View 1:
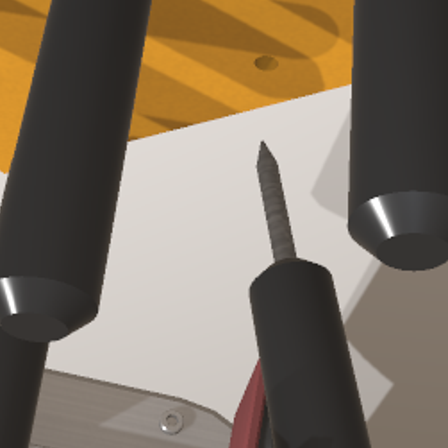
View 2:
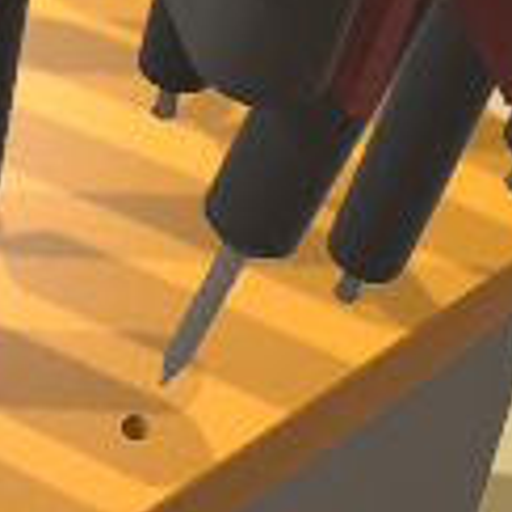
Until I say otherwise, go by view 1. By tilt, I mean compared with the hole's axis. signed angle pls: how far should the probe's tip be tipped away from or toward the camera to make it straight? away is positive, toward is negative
-8°
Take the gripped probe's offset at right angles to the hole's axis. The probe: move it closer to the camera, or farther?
Closer
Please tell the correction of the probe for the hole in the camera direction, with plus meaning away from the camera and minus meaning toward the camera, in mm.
-1.7 mm
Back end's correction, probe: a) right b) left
b
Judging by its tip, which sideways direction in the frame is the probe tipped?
Left
